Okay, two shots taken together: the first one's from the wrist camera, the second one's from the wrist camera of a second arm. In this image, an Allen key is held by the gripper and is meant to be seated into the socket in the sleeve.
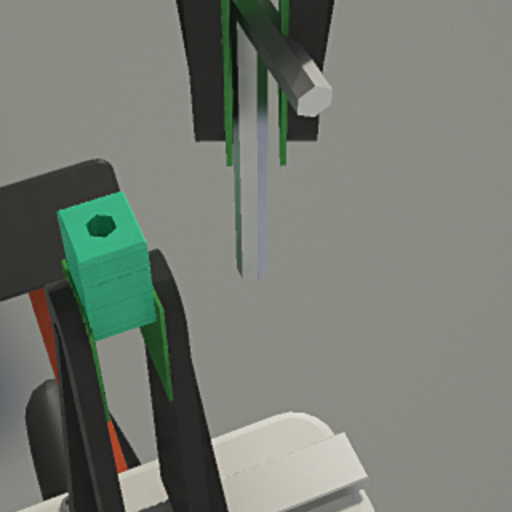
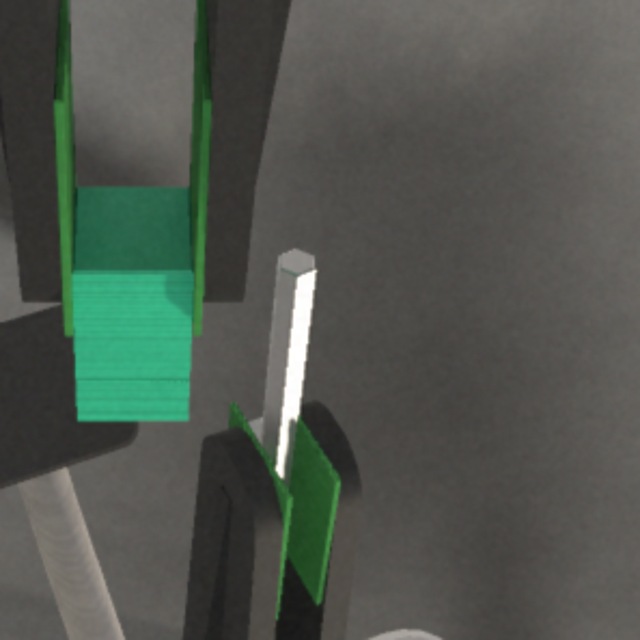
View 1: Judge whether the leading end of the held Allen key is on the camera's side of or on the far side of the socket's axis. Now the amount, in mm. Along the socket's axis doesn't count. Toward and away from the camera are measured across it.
Camera's side, 12.9 mm

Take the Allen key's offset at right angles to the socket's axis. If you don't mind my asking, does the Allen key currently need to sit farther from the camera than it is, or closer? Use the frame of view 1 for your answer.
farther

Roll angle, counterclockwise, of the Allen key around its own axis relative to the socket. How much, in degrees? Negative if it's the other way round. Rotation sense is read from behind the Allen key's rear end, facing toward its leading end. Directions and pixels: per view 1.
0
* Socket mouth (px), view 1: (101, 226)
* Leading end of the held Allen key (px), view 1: (251, 270)
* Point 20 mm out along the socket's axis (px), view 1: (88, 147)
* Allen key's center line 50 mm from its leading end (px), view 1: (249, 47)
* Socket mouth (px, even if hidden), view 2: (132, 378)
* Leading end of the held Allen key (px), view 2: (296, 261)
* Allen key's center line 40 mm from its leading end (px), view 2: (275, 459)
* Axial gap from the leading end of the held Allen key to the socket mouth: 0.1 mm
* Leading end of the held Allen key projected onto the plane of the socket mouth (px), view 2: (297, 260)
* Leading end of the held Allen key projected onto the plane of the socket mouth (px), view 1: (251, 270)

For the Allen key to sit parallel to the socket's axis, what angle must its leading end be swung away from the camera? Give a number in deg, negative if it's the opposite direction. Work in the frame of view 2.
0
